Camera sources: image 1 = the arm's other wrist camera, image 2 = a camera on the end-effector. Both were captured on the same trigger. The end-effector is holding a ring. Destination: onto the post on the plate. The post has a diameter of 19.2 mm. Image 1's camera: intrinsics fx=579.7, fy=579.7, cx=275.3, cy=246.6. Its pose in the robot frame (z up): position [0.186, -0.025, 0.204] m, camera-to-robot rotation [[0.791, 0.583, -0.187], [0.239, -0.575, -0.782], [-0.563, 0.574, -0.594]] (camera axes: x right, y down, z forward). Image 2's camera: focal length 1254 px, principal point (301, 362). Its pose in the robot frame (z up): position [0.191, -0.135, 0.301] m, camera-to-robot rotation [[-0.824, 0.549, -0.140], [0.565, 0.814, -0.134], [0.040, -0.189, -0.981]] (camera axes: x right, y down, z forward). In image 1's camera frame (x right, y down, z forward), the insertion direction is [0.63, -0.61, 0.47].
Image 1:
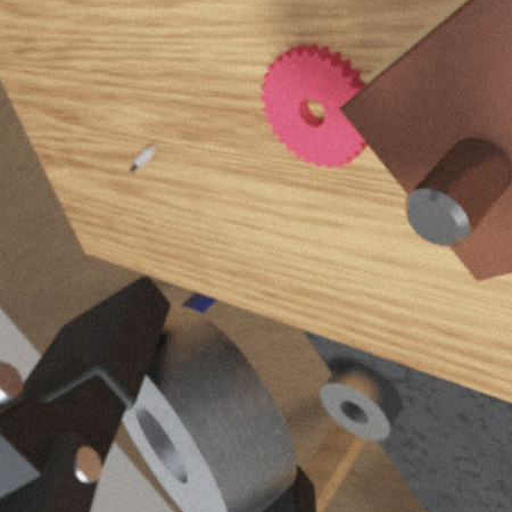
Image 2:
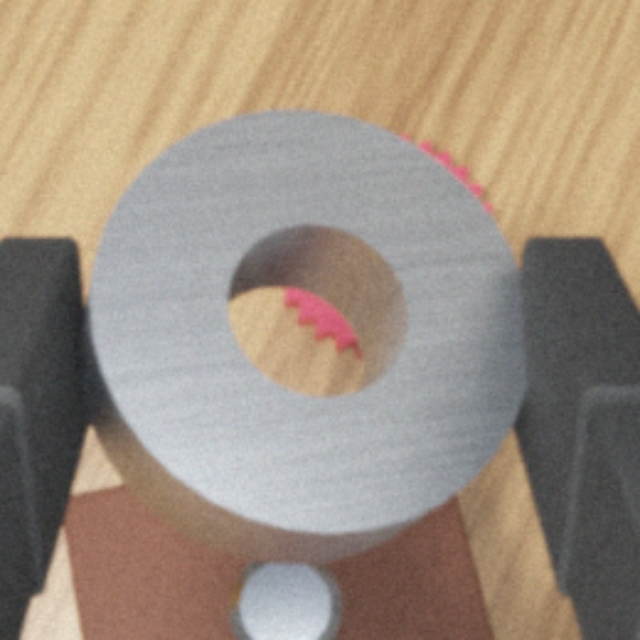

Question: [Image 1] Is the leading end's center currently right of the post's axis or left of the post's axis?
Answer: Left

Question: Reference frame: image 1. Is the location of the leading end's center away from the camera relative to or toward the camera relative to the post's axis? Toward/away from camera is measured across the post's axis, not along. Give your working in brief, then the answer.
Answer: Leading end at (225, 397), post at (432, 223)
Gap along the axis ≈ 66.7 mm
Pushed straight on, it lands at (379, 229)
Its miss has a component of 39.0 px away from the camera
Scale that way ≈ 2.25 px/mm
Offset = 39.0 / 2.25 = 17.3 mm
Answer: Away

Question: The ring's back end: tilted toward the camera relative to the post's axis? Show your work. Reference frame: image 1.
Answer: If it were straight, the ring would be seen about 76° from end-on
It's seen about 71° from end-on
Its back end leans 76 - 71 = 5° toward the camera, so its leading end points away from the camera
Answer: Yes
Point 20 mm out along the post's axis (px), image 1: (391, 271)
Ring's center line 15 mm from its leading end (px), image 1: (173, 434)
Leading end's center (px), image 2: (283, 363)
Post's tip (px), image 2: (285, 605)
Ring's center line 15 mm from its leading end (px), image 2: (312, 319)
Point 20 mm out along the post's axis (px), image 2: (285, 586)
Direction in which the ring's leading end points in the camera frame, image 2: [-0.23, 0.33, 0.92]
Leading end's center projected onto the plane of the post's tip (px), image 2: (285, 489)

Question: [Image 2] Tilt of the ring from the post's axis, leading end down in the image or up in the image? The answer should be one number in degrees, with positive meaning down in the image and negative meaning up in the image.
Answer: 1

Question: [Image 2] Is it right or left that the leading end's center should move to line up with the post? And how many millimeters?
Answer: Right, 0.1 mm

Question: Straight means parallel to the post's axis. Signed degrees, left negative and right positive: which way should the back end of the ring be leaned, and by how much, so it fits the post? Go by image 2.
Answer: -13°

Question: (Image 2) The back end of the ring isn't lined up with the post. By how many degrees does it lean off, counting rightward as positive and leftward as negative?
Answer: +13°
